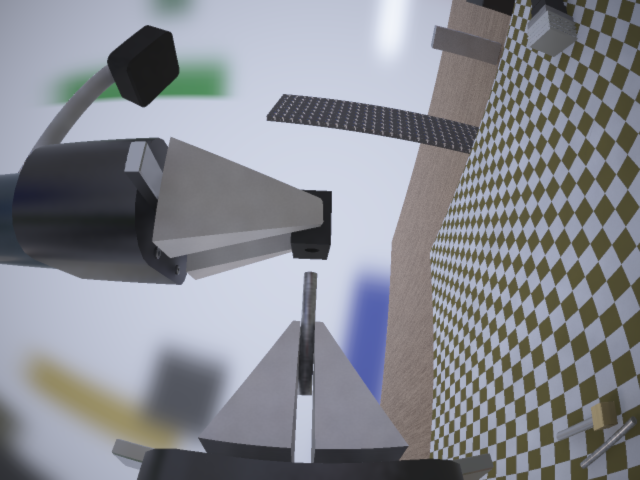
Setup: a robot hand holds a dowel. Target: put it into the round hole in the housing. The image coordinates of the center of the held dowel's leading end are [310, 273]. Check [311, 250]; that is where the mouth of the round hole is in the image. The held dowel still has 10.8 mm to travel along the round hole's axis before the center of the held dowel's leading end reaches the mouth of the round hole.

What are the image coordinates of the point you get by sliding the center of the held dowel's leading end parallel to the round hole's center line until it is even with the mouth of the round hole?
[311, 250]
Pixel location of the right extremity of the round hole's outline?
[319, 250]
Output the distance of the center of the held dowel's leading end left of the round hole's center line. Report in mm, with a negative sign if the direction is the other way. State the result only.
0.2
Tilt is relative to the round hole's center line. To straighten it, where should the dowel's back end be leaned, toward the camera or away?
It should be leaned away from the camera.
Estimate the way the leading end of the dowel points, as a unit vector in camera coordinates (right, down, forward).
[0.04, -0.91, 0.41]
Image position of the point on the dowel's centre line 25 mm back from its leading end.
[307, 329]
